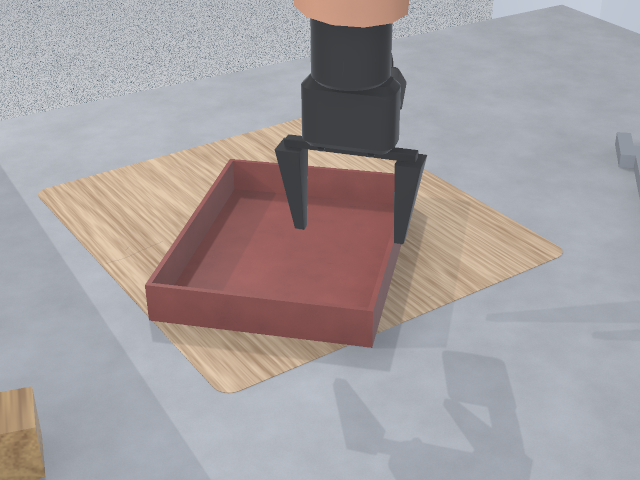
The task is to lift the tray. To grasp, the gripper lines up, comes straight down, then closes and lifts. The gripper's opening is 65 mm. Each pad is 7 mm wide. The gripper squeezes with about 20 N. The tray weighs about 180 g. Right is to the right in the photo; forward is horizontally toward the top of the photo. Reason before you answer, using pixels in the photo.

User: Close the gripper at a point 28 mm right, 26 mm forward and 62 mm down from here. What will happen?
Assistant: Open fingertips: (343, 281) and (427, 294)
Their height above the table: 20 mm
Way in: clear.
The fingers overlap it by 12 mm from their tips.
Width at the pads: 4 mm
Once gripped, the pads press on it head-on.
Weight: about 180 g
Center of mass: (292, 249), 103 mm horizontally from the middle of where it's gripped
The pads can hold that.
Answer: It's held firmly, and lifts cleanly.
